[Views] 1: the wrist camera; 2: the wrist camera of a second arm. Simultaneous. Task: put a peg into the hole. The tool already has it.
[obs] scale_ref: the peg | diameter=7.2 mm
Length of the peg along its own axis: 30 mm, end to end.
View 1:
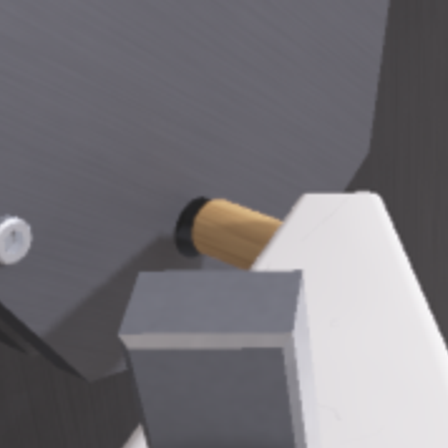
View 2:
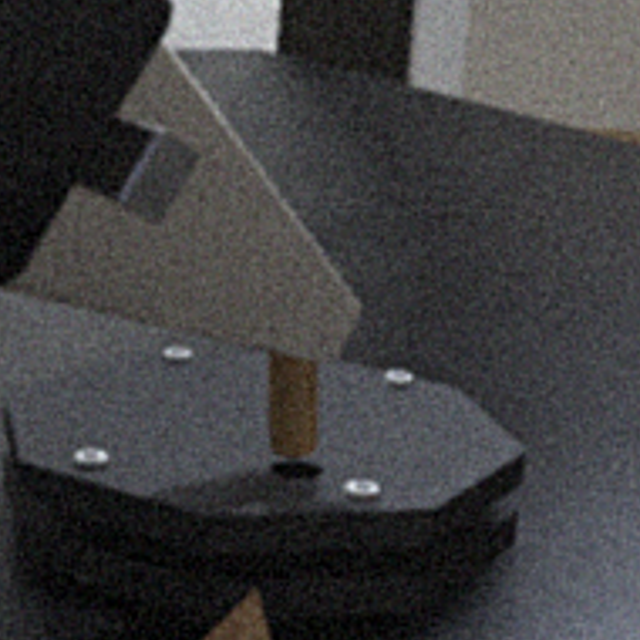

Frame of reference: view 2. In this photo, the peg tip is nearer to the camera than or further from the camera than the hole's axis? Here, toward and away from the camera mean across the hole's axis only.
further

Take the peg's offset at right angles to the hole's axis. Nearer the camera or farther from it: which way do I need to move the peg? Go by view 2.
Nearer the camera.

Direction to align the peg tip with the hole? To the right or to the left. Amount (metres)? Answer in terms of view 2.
right, 0.0007 m

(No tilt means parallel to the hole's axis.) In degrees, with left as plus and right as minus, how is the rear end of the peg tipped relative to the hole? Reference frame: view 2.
+4°

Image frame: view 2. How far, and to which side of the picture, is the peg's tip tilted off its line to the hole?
4° to the right

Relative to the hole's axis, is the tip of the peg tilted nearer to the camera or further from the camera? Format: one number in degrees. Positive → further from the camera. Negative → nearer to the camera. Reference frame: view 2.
+2
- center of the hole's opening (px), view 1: (196, 227)
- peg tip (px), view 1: (209, 225)
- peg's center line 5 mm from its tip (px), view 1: (237, 236)
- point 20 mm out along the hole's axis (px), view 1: (322, 270)
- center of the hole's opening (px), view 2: (296, 469)
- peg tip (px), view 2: (293, 452)
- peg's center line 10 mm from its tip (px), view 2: (293, 387)
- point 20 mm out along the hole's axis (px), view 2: (306, 337)
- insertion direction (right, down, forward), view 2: [-0.07, 0.94, 0.33]
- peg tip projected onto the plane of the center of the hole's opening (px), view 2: (292, 467)
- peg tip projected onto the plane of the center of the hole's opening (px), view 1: (195, 220)

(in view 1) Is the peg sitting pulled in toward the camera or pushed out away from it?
Pulled in toward the camera, 0.7 mm.

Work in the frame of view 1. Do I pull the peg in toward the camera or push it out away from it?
Push it out away from the camera, 0.7 mm.
